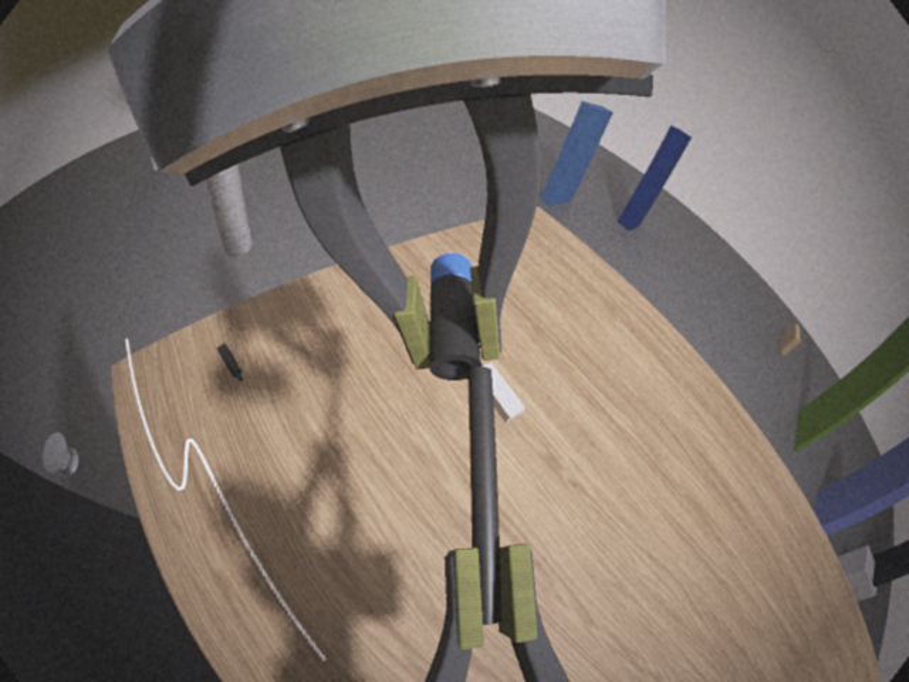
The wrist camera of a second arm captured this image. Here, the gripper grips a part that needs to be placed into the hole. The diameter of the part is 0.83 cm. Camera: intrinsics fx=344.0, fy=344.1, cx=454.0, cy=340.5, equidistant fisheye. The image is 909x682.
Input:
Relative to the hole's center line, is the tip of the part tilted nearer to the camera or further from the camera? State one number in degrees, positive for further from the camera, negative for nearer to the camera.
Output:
-7
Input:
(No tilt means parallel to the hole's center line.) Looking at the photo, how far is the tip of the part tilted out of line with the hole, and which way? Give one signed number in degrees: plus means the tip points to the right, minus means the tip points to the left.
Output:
2°
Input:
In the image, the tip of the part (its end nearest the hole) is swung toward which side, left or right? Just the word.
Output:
right
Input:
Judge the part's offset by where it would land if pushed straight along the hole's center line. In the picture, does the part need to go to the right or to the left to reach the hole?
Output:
It needs to go to the left.
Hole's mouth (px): (455, 368)
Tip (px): (479, 371)
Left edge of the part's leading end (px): (467, 371)
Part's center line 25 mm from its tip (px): (482, 445)
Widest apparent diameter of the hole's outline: 31 px
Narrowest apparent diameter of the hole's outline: 16 px
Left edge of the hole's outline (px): (440, 369)
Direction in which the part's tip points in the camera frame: [-0.01, -0.88, 0.47]
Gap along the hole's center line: 1 mm
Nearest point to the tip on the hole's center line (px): (455, 371)
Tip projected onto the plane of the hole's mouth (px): (479, 368)
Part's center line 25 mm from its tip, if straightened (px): (485, 443)
